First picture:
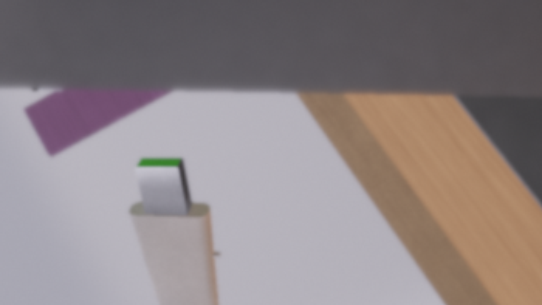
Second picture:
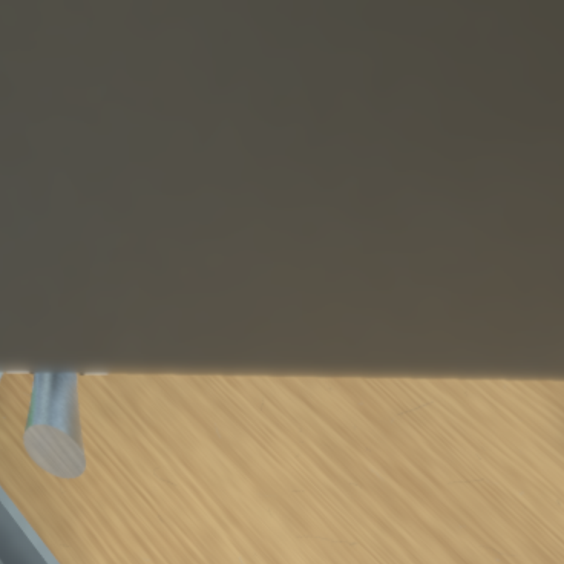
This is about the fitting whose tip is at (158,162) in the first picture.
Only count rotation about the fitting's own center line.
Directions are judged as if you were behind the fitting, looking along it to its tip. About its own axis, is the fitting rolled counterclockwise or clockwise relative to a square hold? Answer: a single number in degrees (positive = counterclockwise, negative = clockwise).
29.6
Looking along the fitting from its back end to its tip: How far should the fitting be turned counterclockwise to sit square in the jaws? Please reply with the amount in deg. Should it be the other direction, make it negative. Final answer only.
-29.6
